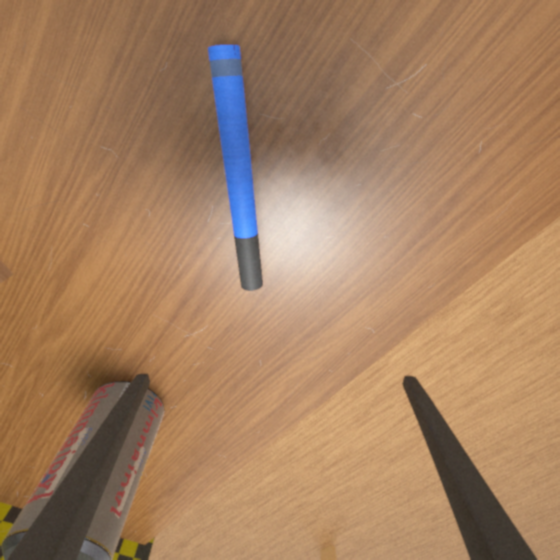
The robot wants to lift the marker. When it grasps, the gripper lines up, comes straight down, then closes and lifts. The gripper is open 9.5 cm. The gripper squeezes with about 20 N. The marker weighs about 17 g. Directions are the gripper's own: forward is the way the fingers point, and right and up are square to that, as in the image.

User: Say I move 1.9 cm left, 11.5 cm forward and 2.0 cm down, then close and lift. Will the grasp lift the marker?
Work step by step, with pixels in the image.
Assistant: Open fingertips: [184, 274] and [317, 275]
Their height above the table: 0.7 cm
Way in: clear.
The fingers overlap it by 0.9 cm from their tips.
Width at the pads: 1.6 cm
Once gripped, the pads press on it head-on.
Weight: about 17 g
Center of mass: [240, 187], 6.2 cm horizontally from the middle of where it's gripped
The pads can hold that.
Answer: Yes.
